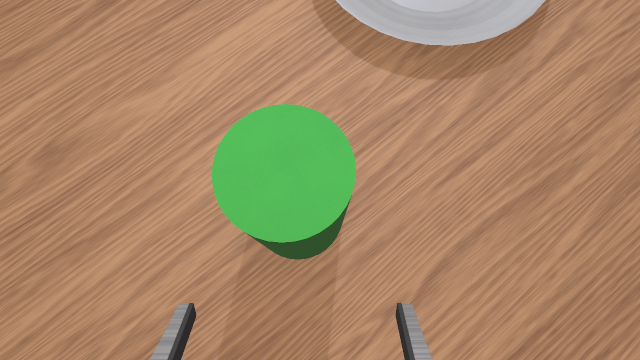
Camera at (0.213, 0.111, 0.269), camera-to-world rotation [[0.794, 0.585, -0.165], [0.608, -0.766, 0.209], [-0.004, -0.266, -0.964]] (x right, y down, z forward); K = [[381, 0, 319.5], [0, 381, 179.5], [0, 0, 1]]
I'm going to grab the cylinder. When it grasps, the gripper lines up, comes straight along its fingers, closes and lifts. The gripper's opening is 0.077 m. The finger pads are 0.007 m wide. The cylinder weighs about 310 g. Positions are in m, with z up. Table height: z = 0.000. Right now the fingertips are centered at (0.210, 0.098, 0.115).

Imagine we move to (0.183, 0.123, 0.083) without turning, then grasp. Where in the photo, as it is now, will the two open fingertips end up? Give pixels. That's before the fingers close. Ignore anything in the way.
(210, 226) and (367, 226)

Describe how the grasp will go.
It slips out as the fingers close.

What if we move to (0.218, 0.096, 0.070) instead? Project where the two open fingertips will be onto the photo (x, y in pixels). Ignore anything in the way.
(234, 315) and (390, 315)

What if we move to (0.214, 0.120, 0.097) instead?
(249, 270) and (424, 270)
